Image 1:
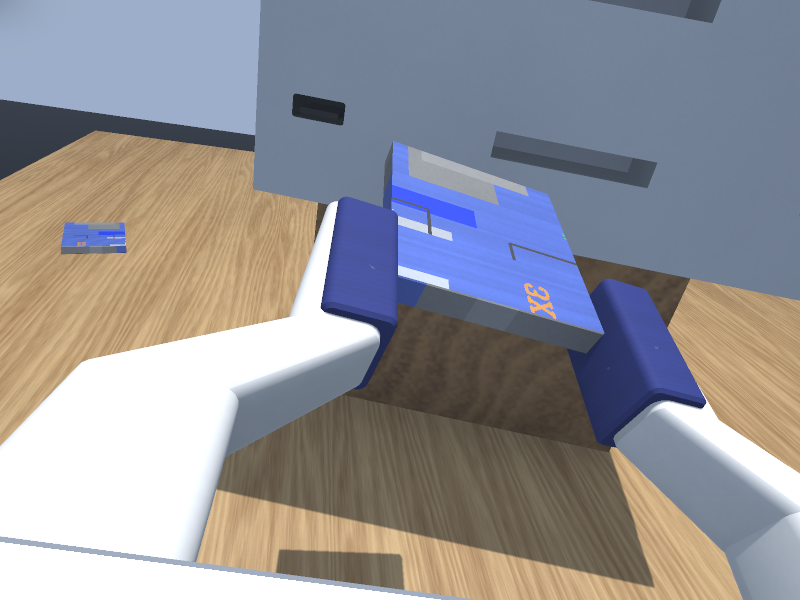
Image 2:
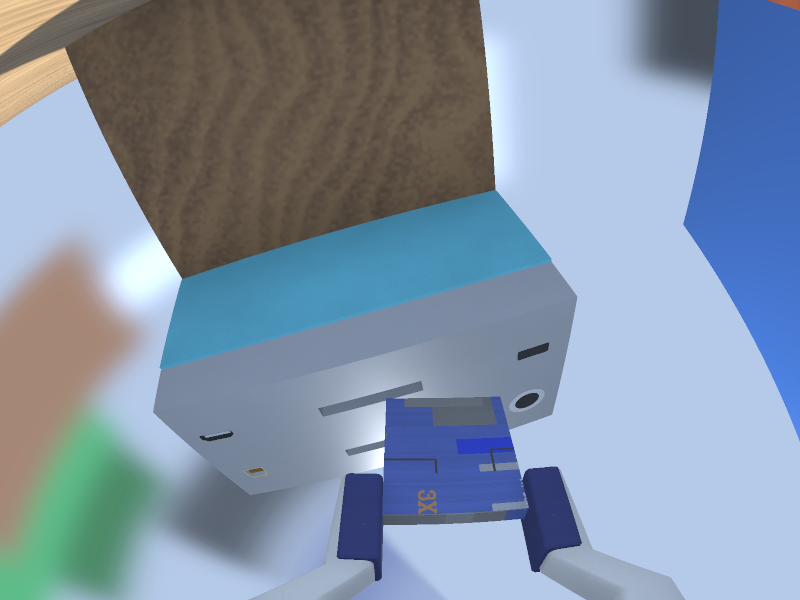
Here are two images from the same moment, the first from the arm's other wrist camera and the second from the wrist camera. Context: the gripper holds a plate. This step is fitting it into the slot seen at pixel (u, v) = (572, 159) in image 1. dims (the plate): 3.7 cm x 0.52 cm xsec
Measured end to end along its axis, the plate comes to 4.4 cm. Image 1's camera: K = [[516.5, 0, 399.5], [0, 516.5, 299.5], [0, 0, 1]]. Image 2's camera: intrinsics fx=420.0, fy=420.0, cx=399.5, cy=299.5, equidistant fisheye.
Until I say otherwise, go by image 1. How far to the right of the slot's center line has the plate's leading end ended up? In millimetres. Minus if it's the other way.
-24.2
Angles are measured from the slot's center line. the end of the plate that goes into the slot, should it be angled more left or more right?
right
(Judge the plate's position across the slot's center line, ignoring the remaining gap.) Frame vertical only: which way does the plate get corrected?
Toward the top
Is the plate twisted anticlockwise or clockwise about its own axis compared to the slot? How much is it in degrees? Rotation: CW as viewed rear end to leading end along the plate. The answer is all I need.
11° clockwise
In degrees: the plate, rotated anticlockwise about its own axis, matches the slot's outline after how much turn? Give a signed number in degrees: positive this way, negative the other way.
11
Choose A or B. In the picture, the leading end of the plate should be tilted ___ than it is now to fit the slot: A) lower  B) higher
A
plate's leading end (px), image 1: (468, 178)
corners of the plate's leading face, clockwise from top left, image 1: (393, 140), (548, 194), (536, 212), (384, 162)
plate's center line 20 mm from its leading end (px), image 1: (478, 230)
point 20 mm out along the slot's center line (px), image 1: (590, 179)
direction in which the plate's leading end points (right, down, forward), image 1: [0.00, -0.67, 0.74]
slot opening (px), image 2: (370, 399)
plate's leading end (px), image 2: (443, 403)
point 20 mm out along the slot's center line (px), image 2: (381, 448)
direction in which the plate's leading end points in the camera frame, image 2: [0.00, -0.49, 0.87]
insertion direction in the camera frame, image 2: [-0.21, -0.66, 0.72]
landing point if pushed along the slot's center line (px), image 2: (432, 372)
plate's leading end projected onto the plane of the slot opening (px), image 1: (468, 166)
